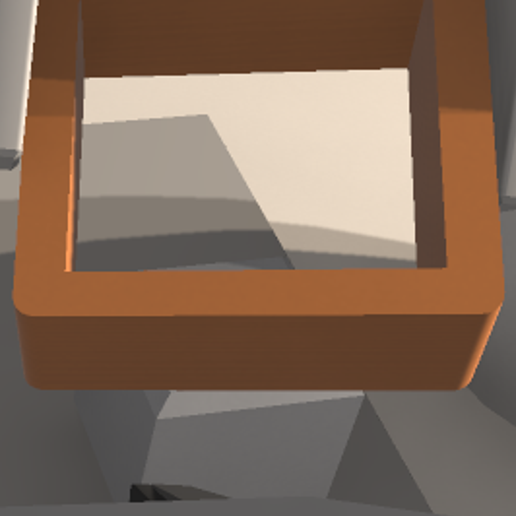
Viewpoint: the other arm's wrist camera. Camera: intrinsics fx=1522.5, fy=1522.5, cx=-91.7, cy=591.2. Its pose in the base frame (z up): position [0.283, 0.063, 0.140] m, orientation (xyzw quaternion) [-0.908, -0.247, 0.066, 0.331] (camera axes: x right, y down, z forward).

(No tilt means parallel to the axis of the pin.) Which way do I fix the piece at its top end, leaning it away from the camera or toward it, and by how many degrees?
Away from the camera, 20°
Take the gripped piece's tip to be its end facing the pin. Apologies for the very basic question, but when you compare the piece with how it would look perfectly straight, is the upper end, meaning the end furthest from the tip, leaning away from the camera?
No
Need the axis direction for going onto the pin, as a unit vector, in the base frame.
[0.00, 0.00, -1.00]
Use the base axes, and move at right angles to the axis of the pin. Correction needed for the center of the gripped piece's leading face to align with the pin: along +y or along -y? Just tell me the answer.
+y
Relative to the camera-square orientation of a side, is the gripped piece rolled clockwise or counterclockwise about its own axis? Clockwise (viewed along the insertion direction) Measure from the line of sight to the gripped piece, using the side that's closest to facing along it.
Counterclockwise
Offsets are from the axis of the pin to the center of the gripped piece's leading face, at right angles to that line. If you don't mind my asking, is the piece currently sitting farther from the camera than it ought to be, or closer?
closer
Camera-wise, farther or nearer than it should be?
Nearer
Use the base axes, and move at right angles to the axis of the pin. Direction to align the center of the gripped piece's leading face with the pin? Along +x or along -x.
+x
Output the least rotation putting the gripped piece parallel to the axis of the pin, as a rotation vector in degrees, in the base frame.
[-21, 0, 0]
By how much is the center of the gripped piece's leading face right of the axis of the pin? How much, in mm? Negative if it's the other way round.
-1.7
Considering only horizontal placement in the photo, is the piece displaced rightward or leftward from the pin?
It's displaced leftward.
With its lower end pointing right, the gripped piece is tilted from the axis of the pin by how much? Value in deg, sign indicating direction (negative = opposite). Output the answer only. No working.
5
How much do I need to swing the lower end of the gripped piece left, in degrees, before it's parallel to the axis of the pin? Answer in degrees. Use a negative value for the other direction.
5
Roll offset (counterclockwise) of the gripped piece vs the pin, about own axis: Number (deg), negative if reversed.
-17
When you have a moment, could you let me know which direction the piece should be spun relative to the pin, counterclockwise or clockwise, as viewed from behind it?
Counterclockwise
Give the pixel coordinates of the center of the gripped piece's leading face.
(243, 206)
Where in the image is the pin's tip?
(228, 321)
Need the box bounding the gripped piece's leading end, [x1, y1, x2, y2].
[22, 30, 473, 392]
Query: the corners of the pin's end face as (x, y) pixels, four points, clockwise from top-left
(116, 273), (281, 256), (346, 372), (170, 392)
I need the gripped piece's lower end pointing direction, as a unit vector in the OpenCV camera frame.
[0.14, 0.36, 0.92]
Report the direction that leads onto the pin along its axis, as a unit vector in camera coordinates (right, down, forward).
[-0.04, 0.63, 0.77]
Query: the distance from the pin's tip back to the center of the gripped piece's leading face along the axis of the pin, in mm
17.0
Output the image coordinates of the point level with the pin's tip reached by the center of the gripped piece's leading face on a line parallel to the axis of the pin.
(213, 323)
